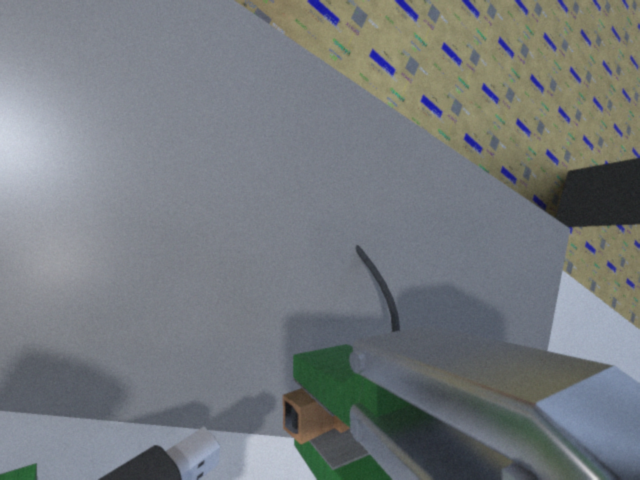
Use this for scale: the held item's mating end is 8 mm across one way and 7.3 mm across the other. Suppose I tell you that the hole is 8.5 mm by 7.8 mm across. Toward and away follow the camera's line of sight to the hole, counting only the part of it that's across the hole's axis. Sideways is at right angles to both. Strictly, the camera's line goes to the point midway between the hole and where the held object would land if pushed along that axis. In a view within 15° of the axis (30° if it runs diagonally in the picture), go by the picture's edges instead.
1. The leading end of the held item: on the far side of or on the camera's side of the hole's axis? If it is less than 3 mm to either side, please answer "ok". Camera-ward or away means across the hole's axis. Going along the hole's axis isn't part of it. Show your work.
Tip at [211, 446], hole at [291, 418]
Gap along the axis ≈ 24.3 mm
Pushed straight in, it lands at [288, 414]
Its miss has a component of 1.4 px away from the camera
Scale that way ≈ 1.57 px/mm
Offset = 1.4 / 1.57 = 0.9 mm
Final answer: ok

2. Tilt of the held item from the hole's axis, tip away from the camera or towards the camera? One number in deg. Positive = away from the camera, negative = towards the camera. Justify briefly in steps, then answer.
If it were straight, the held item would be seen about 74° from end-on
It's seen about 64° from end-on
Its tail end leans 74 - 64 = 10° towards the camera, so its tip points away from the camera
Final answer: +10

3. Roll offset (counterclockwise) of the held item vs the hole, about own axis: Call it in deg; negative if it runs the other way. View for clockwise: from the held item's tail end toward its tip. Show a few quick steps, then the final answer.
Across its tip, its midline runs from [203, 438] to [220, 455]
Matched to the hole, that would run from [203, 441] to [220, 451]
So it's rolled about 16° clockwise
Final answer: -16

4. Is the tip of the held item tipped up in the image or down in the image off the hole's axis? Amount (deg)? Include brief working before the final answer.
Tip at [211, 446]
10 mm back along its center line: [175, 472]
If it were straight, that would be at [170, 463]
The difference has a component of 10.5 px down in the image
At about 4.78 px/mm, that's 10.5 / 4.78 = 2.2 mm
Its tail end leans asin(2.2 / 10) = 13° that way, so its tip points up in the image
Final answer: 13° up

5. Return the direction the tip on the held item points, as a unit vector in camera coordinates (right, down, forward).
[0.58, -0.08, 0.81]

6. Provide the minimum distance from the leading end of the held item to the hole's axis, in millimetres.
1.6
